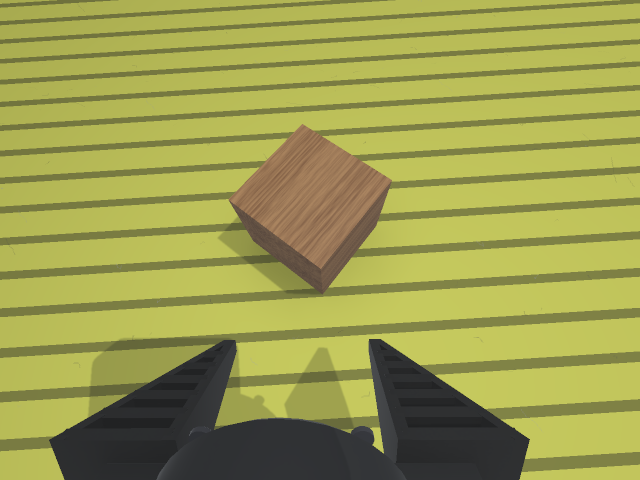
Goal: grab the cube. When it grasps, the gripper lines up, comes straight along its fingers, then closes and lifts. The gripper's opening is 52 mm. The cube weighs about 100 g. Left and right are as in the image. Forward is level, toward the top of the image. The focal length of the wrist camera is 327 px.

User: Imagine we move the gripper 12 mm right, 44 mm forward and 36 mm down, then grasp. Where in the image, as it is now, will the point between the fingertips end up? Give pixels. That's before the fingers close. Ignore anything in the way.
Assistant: (330, 263)

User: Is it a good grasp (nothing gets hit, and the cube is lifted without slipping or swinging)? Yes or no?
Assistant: No

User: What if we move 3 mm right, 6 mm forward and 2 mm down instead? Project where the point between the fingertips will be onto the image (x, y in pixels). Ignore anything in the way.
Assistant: (310, 329)

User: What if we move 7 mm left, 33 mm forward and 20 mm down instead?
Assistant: (291, 275)

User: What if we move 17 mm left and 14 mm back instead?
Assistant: (257, 383)
